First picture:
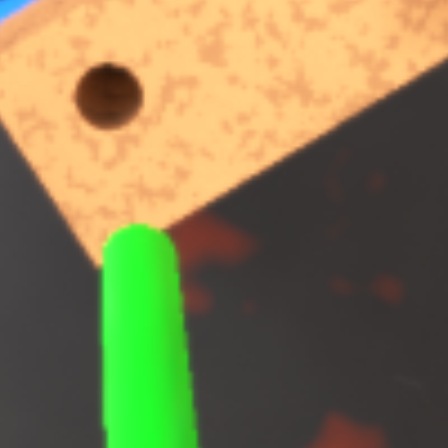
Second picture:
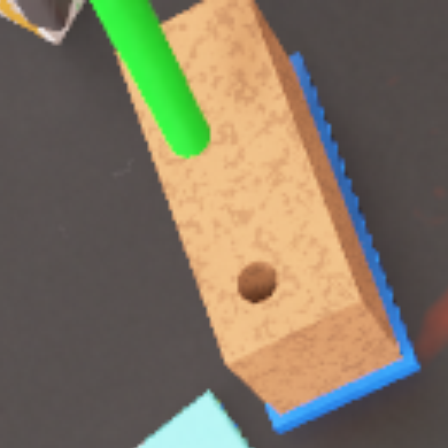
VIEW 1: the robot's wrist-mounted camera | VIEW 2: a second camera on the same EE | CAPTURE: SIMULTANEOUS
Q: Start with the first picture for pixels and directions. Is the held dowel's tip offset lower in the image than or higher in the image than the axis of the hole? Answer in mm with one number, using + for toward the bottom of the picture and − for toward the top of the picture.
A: 3.9
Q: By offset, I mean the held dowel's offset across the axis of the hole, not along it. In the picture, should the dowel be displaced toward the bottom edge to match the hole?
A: No
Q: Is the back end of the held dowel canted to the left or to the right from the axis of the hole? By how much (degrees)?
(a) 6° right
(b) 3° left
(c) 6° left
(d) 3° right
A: d
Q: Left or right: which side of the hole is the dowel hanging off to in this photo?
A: right
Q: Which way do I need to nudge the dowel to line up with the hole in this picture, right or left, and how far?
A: Left, 4.2 mm
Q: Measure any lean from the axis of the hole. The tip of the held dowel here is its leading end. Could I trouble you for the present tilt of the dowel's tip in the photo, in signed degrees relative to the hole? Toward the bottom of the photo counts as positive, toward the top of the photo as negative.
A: -6°
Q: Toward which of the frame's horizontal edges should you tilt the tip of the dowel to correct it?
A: Toward the bottom edge
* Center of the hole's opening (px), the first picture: (109, 97)
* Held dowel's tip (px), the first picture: (139, 258)
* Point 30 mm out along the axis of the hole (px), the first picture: (93, 171)
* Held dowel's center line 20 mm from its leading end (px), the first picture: (146, 365)
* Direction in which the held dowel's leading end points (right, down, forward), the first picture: [-0.08, -0.16, 0.98]
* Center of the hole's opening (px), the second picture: (257, 281)
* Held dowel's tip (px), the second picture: (189, 136)
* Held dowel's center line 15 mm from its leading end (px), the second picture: (158, 76)
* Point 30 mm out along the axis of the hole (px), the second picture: (189, 204)
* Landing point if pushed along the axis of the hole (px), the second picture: (286, 257)
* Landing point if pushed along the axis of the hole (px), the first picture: (152, 135)
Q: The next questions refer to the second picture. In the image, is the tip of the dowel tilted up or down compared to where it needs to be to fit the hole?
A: down
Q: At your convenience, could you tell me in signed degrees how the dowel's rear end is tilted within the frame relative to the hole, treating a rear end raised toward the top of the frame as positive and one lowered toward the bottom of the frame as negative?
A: +2°
